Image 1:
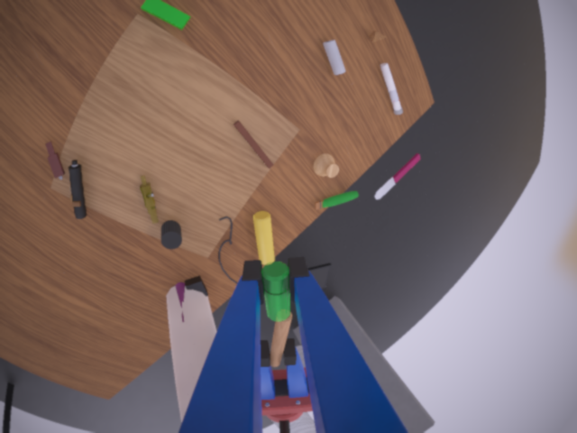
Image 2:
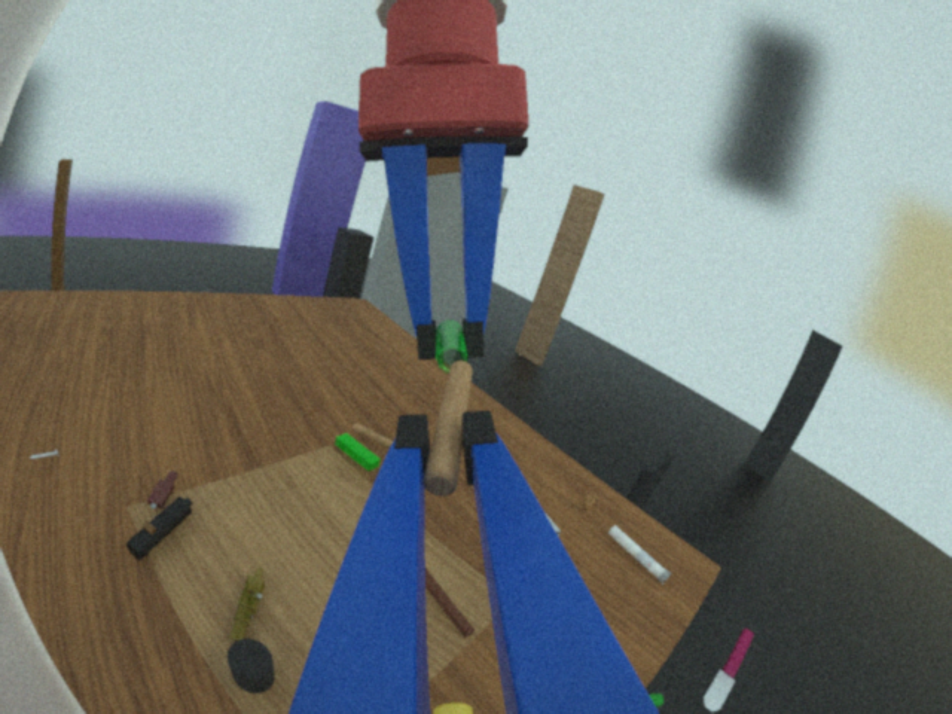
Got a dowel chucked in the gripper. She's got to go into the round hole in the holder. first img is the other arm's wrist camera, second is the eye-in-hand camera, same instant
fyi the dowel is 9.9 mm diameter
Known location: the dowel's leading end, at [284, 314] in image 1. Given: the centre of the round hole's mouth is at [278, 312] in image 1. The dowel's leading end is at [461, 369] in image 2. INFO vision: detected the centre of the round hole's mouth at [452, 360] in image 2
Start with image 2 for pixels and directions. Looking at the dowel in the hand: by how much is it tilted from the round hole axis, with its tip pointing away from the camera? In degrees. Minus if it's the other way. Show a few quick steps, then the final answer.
Tip at [461, 369]
50 mm back along its center line: [449, 431]
If it were straight, that would be at [470, 432]
The difference has a component of 1.9 px nearer to the camera
At about 2.4 px/mm, that's 1.9 / 2.4 = 0.8 mm
Its back end leans asin(0.8 / 50) = 1° that way, so its tip points further from the camera
Answer: 1
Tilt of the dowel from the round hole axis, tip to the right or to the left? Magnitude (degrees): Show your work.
Tip at [461, 369]
50 mm back along its center line: [449, 431]
If it were straight, that would be at [470, 432]
The difference has a component of 20.6 px to the left
At about 2.91 px/mm, that's 20.6 / 2.91 = 7.1 mm
Its back end leans asin(7.1 / 50) = 8° that way, so its tip points to the right
Answer: Right, 8 degrees
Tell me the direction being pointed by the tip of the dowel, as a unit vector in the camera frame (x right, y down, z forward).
[0.04, -0.38, 0.93]
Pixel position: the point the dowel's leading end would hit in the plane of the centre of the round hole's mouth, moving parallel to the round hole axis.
[460, 364]
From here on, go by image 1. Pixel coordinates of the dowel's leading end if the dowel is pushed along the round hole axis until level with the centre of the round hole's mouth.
[284, 309]
